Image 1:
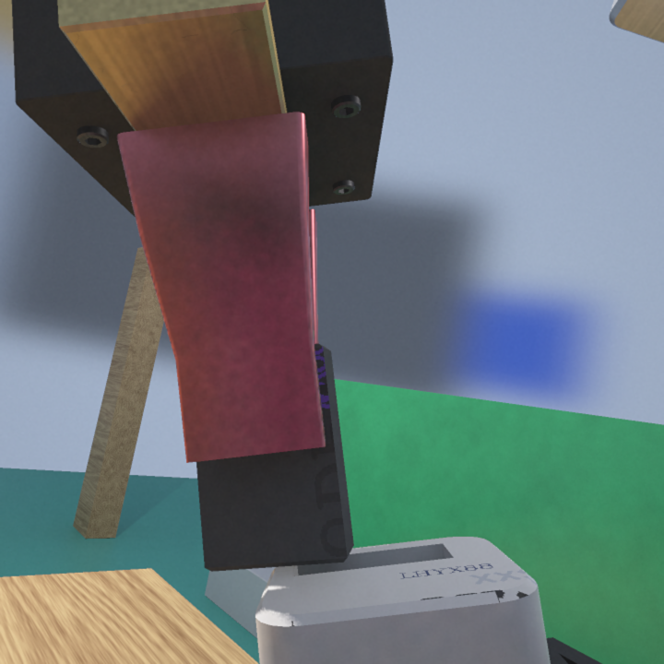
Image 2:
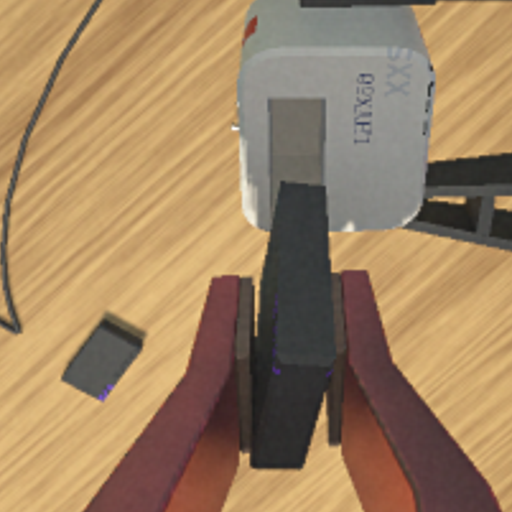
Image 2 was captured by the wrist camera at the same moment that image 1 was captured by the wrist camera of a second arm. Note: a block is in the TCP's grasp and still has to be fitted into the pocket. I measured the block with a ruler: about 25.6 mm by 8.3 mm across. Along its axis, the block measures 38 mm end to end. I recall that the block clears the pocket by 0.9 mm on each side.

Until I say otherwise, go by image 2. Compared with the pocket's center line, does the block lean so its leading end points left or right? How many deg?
0 deg
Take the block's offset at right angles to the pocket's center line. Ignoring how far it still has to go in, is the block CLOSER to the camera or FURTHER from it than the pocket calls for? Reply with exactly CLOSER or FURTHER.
FURTHER
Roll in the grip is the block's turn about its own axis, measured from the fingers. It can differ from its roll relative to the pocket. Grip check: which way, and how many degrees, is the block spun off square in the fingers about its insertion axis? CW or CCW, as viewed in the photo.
CW 10°
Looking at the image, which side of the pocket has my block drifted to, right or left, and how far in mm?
Left, 1 mm
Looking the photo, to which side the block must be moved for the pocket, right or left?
Right
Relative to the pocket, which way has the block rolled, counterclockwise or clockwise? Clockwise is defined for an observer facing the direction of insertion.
Clockwise
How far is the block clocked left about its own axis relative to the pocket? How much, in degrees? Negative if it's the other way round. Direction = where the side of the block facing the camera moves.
-10
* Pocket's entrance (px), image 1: [371, 559]
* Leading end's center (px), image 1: [281, 561]
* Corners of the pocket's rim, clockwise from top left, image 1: [296, 560], [442, 543], [453, 557], [292, 576]
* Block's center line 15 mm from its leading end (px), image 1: [272, 476]
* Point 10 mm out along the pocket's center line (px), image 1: [364, 501]
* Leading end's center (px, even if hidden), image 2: [291, 232]
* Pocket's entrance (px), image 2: [297, 161]
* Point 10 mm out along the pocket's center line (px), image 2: [297, 198]
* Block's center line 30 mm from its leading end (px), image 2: [290, 372]
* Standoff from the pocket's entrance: 1 mm
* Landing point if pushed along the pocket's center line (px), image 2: [291, 228]
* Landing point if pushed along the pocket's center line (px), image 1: [281, 567]
